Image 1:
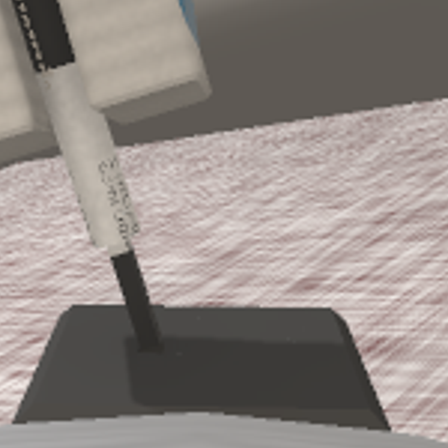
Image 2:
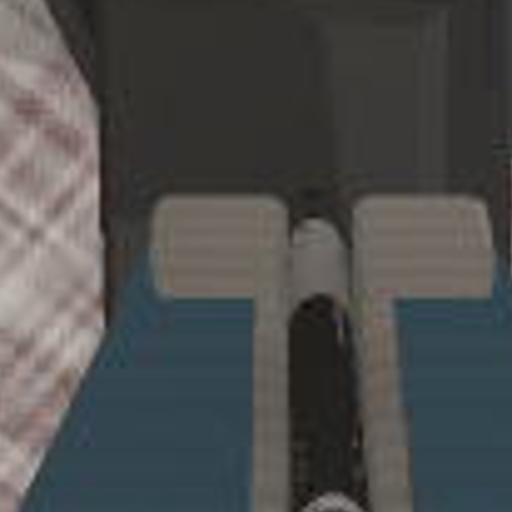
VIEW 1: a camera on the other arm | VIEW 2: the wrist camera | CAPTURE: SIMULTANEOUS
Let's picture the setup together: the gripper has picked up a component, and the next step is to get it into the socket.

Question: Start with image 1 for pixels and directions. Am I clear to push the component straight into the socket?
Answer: Not yet. Swing the component's back end 18° right, pivoting on its tip. Then guide it straight in.

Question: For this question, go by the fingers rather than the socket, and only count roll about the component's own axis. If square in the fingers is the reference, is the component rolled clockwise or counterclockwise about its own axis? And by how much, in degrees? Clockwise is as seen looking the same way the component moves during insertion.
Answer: Unclear from this view: somewhere between 20° clockwise and 10° counterclockwise. I'd look again from closer, or from another side.
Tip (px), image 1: (151, 342)
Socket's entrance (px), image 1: (151, 347)
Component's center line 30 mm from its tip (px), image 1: (53, 42)
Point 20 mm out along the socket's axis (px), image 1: (152, 140)
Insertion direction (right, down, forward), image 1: [0.00, 0.98, 0.22]
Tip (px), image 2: (312, 214)
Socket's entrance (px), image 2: (313, 212)
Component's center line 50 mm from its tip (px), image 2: (327, 468)
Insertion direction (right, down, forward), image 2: [0.30, -0.29, 0.91]
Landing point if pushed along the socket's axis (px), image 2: (314, 213)
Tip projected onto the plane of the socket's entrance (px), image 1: (151, 346)
